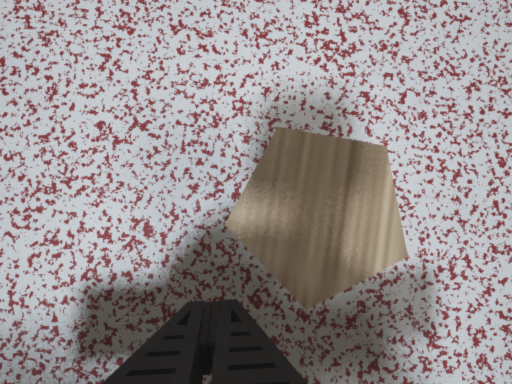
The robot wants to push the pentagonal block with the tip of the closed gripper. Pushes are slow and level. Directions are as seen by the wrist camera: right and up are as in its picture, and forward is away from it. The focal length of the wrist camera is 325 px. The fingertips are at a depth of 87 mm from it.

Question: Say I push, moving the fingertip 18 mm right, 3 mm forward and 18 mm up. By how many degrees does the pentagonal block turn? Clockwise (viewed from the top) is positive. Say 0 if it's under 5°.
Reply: 0
